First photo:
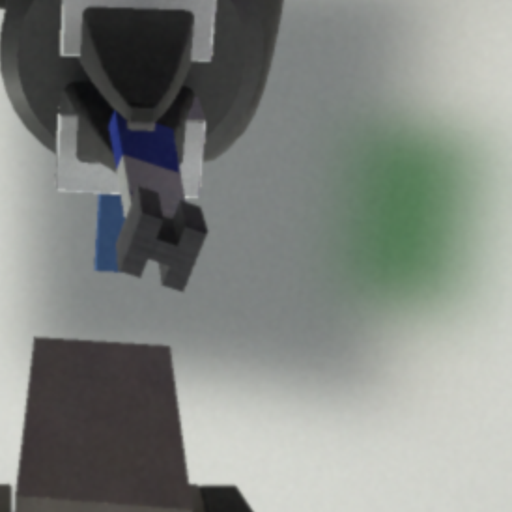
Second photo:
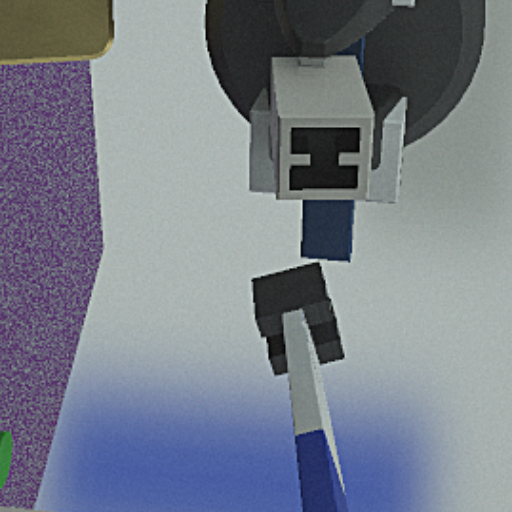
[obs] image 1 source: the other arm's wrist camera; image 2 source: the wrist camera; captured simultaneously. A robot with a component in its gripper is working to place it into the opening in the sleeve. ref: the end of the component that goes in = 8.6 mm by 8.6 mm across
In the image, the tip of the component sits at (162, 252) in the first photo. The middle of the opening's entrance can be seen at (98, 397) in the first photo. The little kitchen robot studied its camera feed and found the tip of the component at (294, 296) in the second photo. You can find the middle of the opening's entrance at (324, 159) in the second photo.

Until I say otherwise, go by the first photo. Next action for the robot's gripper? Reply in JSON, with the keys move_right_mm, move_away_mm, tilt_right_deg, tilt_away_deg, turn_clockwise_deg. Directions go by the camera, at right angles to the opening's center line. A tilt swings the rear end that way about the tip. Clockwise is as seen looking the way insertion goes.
{"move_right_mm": -8.2, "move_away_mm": 4.5, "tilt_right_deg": 0, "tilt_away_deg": -2, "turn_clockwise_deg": 16}
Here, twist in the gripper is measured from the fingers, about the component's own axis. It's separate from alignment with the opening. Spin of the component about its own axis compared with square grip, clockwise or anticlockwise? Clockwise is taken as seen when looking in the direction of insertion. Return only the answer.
anticlockwise
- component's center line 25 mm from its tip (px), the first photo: (150, 183)
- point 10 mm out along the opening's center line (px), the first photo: (98, 346)
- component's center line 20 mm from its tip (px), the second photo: (310, 401)
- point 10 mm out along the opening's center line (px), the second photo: (330, 191)
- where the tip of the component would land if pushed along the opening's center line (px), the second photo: (284, 206)
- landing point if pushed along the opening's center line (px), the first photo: (178, 355)
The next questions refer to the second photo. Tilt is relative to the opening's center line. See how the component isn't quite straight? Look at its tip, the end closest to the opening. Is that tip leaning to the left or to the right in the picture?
Left
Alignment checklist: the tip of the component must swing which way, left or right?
right
